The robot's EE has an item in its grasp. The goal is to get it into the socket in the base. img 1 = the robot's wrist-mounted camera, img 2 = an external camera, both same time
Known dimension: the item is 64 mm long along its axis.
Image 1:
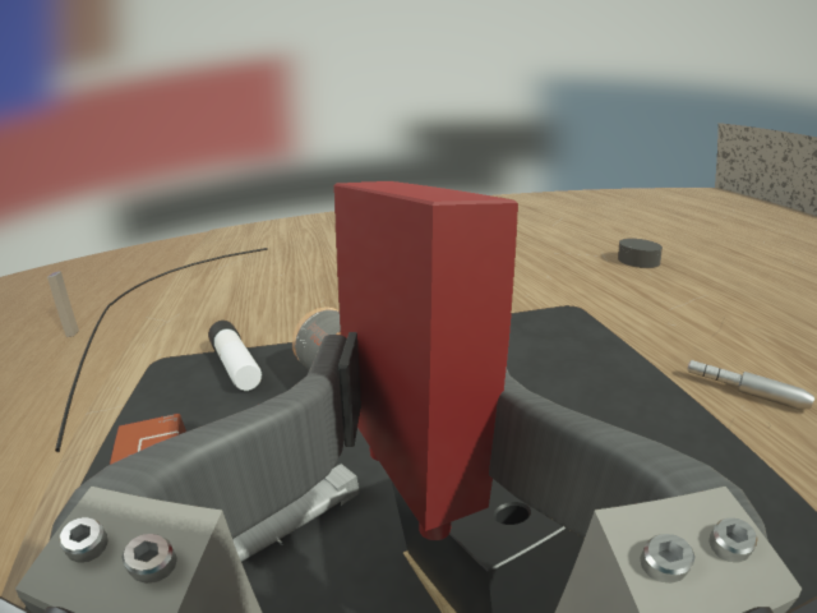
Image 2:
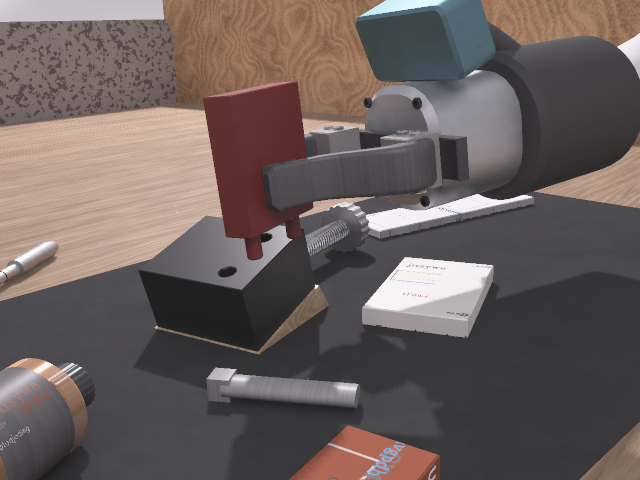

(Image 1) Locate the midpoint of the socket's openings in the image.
(478, 487)

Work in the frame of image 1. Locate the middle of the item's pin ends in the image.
(406, 489)

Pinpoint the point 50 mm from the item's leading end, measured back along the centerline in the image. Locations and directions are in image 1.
(405, 269)

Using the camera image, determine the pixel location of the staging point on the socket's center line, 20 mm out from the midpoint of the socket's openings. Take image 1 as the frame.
(468, 414)

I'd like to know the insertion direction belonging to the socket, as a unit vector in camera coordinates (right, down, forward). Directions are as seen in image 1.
[0.17, 0.97, 0.17]

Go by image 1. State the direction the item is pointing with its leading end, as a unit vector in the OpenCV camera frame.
[0.00, 0.94, 0.33]

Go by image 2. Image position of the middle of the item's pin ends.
(275, 247)

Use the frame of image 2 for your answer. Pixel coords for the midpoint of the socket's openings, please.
(245, 254)

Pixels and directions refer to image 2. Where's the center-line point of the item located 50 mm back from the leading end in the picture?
(257, 125)

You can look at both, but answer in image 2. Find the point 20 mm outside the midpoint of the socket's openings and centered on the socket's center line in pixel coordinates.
(235, 213)

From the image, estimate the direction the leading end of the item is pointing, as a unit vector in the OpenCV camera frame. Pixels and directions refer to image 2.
[0.12, 0.95, 0.28]

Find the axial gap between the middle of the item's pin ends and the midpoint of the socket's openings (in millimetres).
6.8 mm

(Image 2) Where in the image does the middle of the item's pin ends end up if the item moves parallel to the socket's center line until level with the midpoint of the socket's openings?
(278, 261)

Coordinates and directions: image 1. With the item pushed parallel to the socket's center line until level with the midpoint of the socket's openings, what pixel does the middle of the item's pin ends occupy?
(411, 513)

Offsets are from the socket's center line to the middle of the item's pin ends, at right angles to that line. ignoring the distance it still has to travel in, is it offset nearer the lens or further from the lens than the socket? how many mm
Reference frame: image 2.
nearer the lens, 12.1 mm

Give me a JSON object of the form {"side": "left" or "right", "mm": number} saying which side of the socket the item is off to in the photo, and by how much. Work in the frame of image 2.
{"side": "right", "mm": 12.7}

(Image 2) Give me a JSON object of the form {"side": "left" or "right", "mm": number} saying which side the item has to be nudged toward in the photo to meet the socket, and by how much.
{"side": "left", "mm": 12.7}

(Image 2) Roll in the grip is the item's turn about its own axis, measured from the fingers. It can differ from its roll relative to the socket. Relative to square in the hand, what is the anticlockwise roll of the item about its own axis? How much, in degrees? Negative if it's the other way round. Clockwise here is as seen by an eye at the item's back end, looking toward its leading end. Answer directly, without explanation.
25

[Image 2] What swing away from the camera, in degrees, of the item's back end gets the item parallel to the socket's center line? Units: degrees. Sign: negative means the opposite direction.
-13

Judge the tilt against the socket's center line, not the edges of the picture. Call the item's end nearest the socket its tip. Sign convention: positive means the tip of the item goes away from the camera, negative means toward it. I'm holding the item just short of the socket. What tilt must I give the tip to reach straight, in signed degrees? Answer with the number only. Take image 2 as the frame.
13

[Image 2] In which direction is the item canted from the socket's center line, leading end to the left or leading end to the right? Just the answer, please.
Left

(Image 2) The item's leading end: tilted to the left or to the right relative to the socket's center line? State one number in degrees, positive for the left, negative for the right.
5
